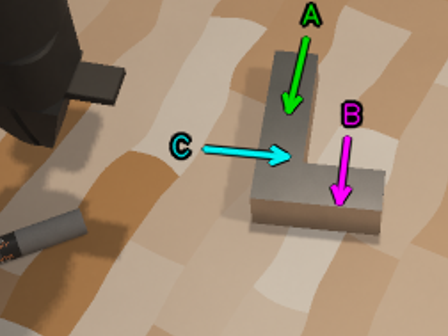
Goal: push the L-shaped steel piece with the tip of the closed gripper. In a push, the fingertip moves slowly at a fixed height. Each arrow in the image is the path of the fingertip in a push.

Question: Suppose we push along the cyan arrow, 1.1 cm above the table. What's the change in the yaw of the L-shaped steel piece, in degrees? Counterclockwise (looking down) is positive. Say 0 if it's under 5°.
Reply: 0
